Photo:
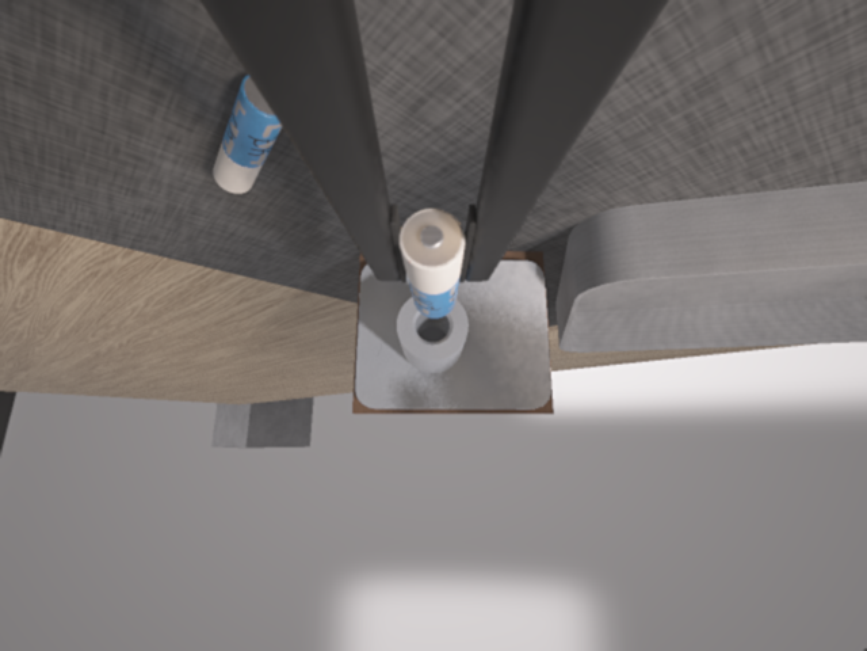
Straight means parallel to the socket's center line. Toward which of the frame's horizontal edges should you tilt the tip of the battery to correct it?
Toward the bottom edge
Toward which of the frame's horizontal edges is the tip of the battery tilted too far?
Toward the top edge
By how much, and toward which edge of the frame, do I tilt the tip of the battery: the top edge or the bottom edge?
4° toward the bottom edge
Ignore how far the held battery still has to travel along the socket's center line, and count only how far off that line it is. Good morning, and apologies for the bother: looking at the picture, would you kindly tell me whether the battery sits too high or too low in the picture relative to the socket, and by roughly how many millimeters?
Too low, by 3 mm
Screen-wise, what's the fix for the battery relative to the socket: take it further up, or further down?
Take it further up on the screen.
